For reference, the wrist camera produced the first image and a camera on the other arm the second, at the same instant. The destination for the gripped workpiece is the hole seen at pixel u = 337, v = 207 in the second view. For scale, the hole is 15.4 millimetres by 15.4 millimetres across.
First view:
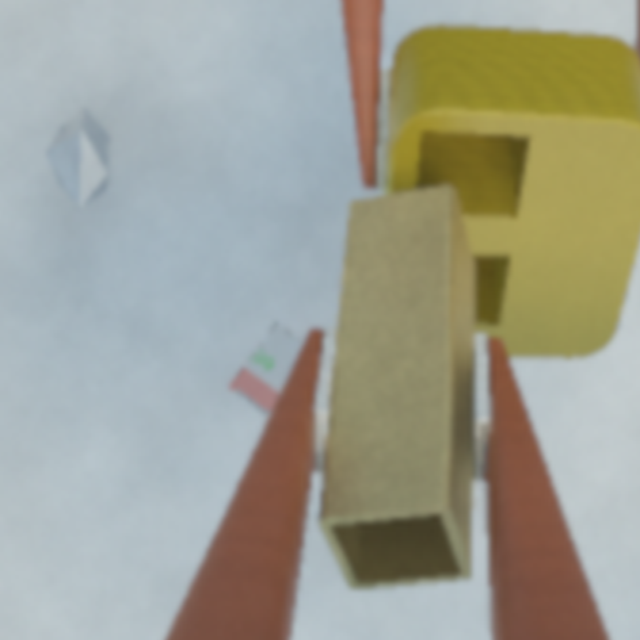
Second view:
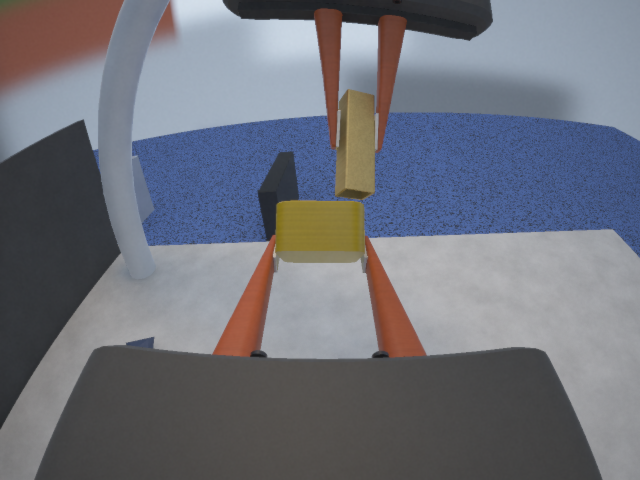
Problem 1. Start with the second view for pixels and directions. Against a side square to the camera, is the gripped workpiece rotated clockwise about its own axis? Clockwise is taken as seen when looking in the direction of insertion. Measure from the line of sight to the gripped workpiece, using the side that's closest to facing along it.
No

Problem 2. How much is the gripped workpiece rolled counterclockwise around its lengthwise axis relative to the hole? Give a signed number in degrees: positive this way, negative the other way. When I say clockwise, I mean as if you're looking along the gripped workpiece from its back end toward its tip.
16

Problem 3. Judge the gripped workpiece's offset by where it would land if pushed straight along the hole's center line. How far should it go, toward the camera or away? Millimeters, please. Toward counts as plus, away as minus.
+5.1 mm

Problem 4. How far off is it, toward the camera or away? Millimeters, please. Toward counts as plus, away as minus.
-5.1 mm

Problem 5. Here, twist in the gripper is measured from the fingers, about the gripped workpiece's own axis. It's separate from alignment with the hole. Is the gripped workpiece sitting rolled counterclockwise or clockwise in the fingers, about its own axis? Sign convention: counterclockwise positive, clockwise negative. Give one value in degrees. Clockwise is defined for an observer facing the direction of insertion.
15

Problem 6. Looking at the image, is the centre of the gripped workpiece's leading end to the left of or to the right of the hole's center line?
Right

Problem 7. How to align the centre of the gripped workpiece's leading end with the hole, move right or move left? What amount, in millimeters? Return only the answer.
7.8 mm left

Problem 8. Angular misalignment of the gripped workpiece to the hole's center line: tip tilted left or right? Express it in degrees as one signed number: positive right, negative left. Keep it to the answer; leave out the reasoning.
-3

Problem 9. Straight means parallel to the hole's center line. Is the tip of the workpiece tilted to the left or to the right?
The tip is tilted to the left.
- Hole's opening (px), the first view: (470, 175)
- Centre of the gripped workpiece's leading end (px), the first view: (412, 232)
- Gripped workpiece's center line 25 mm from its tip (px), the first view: (405, 366)
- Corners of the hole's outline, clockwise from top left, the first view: (420, 130), (531, 136), (517, 217), (413, 213)
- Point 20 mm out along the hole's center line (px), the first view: (477, 274)
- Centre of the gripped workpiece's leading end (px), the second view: (354, 194)
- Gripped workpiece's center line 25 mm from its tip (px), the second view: (355, 146)
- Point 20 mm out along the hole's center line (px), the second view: (337, 166)
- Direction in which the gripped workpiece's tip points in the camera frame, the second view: [-0.05, 0.99, -0.15]
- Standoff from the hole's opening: 7.6 mm
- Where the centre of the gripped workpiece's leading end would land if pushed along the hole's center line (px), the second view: (354, 210)
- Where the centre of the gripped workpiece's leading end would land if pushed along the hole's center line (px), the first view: (411, 196)
